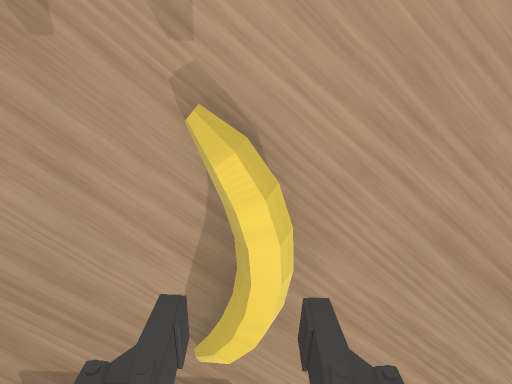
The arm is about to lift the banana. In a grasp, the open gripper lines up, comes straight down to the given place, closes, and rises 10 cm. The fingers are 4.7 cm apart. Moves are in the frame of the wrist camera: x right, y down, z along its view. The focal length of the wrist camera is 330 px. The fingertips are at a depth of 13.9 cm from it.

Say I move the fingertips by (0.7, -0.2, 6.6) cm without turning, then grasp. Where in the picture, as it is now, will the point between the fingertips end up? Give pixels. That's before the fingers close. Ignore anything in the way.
(259, 273)

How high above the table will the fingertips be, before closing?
0.9 cm

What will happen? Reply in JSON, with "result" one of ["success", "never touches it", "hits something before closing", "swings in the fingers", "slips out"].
{"result": "success"}

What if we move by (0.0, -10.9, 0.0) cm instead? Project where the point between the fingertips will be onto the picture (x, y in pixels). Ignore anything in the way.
(244, 57)
